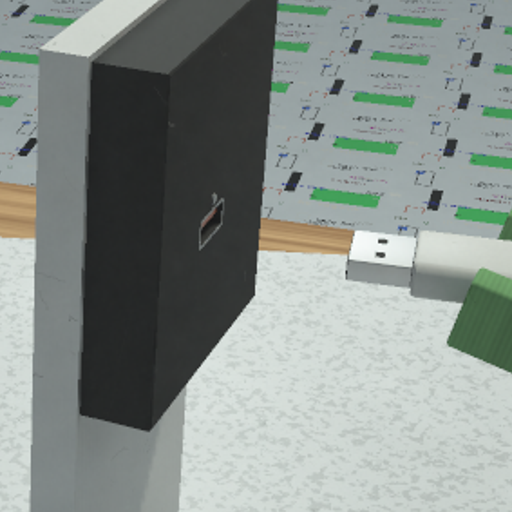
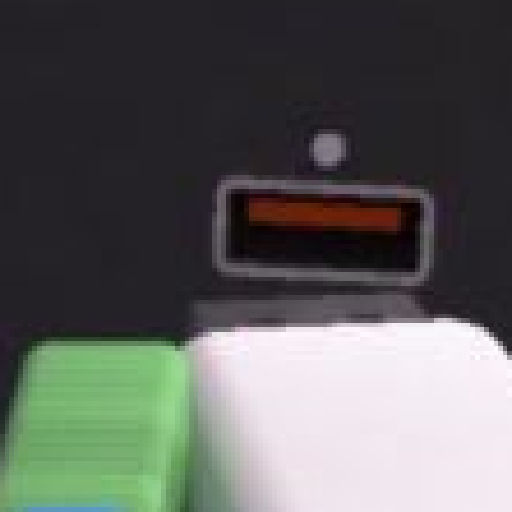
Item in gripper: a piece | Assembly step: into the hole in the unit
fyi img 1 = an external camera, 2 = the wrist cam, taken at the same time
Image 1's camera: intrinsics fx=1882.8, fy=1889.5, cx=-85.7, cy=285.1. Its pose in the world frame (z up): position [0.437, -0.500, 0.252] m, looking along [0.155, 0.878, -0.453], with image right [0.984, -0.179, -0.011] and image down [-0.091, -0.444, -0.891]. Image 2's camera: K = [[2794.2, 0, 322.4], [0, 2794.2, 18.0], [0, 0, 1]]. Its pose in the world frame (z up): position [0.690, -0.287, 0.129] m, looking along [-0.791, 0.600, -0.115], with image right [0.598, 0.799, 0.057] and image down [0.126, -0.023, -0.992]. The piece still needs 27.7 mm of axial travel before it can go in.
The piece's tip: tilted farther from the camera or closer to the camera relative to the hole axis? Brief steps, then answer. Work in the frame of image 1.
Tip at [349, 254]
20 mm back along its center line: [458, 268]
If it were straight, that would be at [456, 275]
The difference has a component of 2.6 px farther from the camera
At about 0.86 px/mm, that's 2.6 / 0.86 = 3.0 mm
Its back end leans asin(3.0 / 20) = 9° that way, so its tip points closer to the camera
Answer: closer
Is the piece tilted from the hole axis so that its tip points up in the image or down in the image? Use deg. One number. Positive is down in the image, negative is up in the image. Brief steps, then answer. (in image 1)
Tip at [349, 254]
20 mm back along its center line: [458, 268]
If it were straight, that would be at [456, 275]
The difference has a component of 7.6 px up in the image
At about 5.43 px/mm, that's 7.6 / 5.43 = 1.4 mm
Its back end leans asin(1.4 / 20) = 4° that way, so its tip points down in the image
Answer: 4
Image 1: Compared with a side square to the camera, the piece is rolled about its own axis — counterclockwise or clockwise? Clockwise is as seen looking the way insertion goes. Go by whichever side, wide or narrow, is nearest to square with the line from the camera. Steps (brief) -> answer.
Across its tip, its midline runs from [348, 265] to [350, 244]
Square to the camera, that would run from [348, 266] to [351, 242]
So it's rolled about 29° counterclockwise
Answer: counterclockwise
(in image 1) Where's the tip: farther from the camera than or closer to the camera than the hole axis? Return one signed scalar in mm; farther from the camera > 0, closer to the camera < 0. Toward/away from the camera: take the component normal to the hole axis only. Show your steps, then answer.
Tip at [349, 254], hole at [211, 223]
Gap along the axis ≈ 27.7 mm
Pushed straight in, it lands at [209, 227]
Its miss has a component of 0.8 px closer to the camera
Scale that way ≈ 1.44 px/mm
Offset = 0.8 / 1.44 = 0.6 mm
Answer: -0.6
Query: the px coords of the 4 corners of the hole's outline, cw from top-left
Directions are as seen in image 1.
[222, 199], [221, 222], [199, 247], [201, 224]
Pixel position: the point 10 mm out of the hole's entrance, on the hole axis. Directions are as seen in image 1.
[260, 233]
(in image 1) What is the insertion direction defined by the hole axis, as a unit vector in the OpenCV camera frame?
[-0.89, -0.20, 0.41]
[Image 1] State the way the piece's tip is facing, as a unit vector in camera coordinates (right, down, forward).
[-0.95, -0.13, 0.28]
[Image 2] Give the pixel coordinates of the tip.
[299, 337]
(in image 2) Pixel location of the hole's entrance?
[323, 231]
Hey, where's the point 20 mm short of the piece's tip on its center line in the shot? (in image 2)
[360, 440]
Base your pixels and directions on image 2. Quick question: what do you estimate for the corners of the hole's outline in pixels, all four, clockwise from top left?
[226, 186], [424, 198], [419, 276], [222, 264]
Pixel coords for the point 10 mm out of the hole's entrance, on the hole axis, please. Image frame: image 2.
[320, 263]
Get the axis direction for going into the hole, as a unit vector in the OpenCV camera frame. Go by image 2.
[0.02, -0.11, 0.99]
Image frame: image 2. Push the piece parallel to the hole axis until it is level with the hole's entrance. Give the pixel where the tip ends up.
[310, 237]
